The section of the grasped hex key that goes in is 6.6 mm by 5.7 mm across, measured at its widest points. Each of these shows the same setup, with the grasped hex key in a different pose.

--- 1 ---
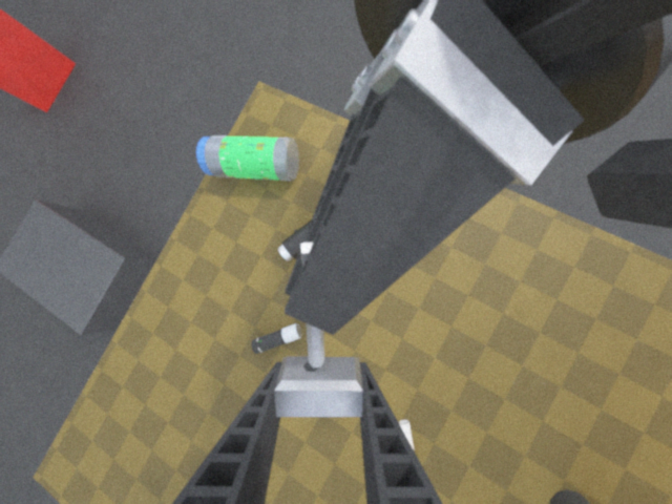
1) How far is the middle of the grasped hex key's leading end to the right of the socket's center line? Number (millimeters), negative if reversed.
2

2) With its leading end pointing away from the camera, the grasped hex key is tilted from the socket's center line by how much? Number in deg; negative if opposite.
13
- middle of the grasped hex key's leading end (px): (316, 361)
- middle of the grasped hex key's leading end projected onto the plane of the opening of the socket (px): (316, 366)
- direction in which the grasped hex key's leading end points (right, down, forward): [-0.01, 0.85, 0.52]

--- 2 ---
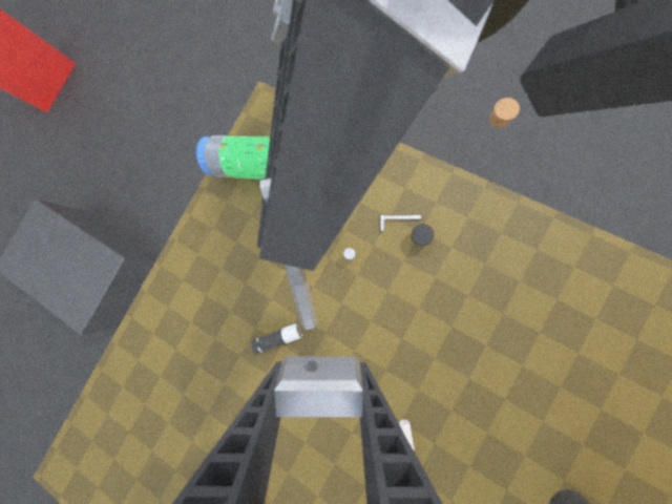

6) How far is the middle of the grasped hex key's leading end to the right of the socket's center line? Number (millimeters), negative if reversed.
0

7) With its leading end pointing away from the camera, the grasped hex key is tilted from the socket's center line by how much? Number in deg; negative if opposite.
5
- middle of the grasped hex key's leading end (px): (309, 324)
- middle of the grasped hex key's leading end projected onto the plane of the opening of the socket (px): (311, 366)
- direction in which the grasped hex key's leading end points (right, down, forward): [0.17, 0.90, 0.40]

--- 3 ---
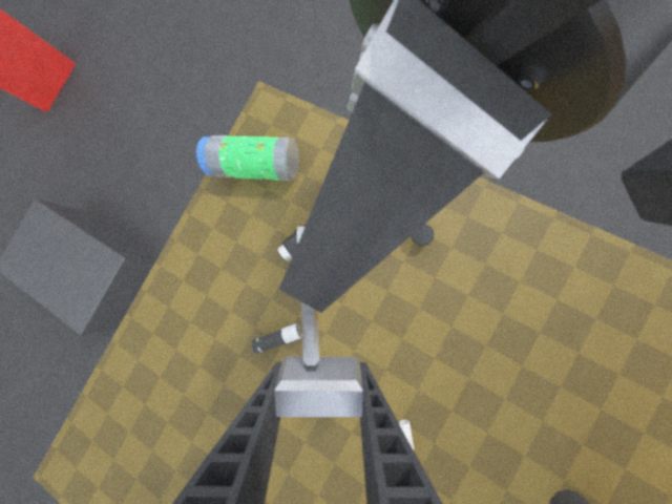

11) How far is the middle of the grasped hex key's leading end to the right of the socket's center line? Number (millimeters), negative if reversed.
0

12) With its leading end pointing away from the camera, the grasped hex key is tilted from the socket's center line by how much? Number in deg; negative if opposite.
0
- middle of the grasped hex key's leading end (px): (311, 361)
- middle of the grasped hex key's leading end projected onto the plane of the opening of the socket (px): (311, 366)
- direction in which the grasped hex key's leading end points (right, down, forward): [-0.01, 0.95, 0.31]

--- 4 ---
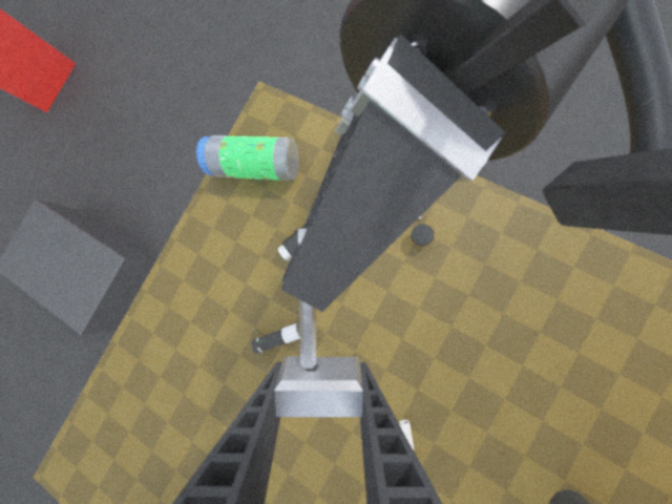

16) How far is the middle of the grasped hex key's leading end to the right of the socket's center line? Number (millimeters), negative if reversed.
-1

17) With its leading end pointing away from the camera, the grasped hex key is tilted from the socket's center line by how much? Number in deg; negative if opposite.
-7
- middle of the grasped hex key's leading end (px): (308, 364)
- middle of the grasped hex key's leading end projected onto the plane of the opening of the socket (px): (308, 365)
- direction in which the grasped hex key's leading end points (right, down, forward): [-0.01, 0.98, 0.19]

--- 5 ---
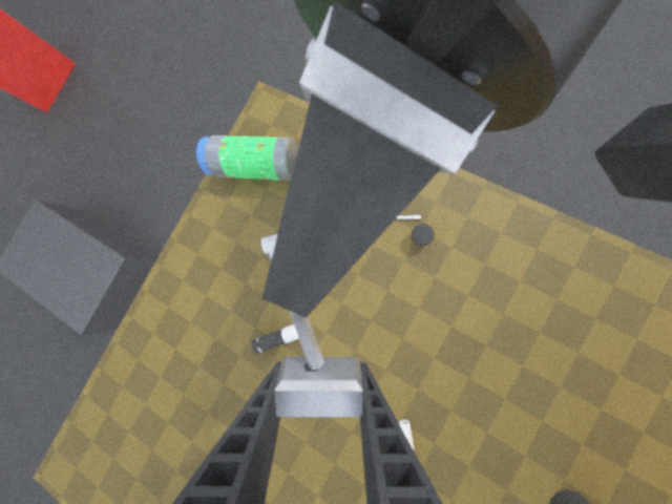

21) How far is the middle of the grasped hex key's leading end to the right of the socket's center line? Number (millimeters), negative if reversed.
2

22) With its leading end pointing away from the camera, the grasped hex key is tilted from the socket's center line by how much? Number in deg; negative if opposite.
-4
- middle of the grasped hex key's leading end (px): (317, 364)
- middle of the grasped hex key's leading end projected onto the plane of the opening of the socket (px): (317, 366)
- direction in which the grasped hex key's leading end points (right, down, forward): [0.28, 0.93, 0.26]

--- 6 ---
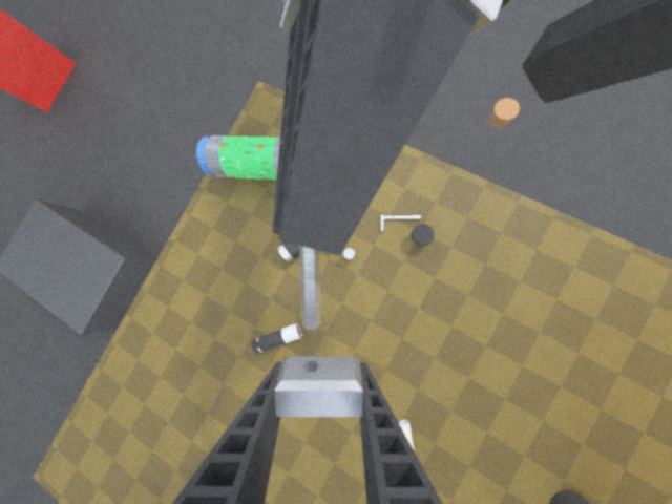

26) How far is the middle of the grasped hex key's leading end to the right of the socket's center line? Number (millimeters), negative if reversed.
0

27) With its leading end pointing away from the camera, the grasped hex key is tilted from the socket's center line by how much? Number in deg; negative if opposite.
-1
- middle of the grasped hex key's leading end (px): (311, 325)
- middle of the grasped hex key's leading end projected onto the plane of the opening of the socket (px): (313, 382)
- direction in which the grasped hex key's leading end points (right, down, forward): [-0.01, 0.95, 0.31]

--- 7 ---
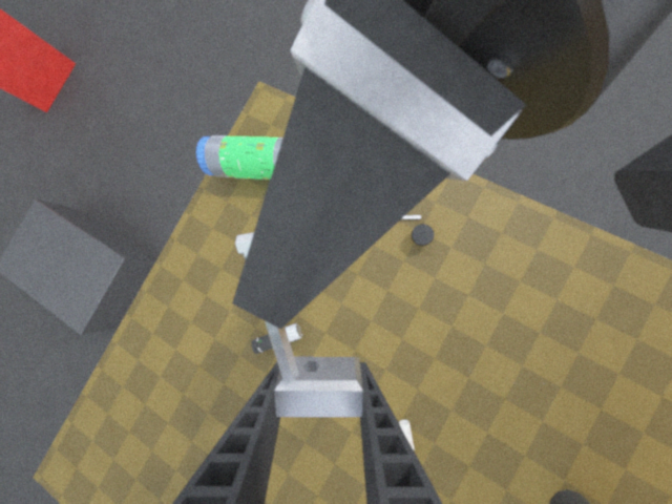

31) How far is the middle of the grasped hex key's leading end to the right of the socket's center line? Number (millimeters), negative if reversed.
-8
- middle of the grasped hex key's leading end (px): (290, 376)
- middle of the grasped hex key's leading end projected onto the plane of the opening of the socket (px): (291, 383)
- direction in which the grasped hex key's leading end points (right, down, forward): [0.18, 0.93, 0.32]

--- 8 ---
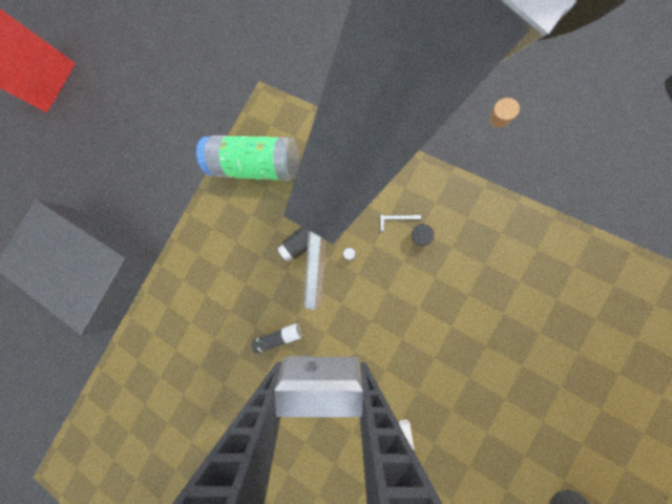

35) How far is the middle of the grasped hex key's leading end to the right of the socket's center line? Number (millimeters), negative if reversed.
1
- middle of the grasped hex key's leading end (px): (312, 306)
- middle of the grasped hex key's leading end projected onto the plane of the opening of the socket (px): (313, 368)
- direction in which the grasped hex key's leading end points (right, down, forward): [-0.10, 0.95, 0.31]
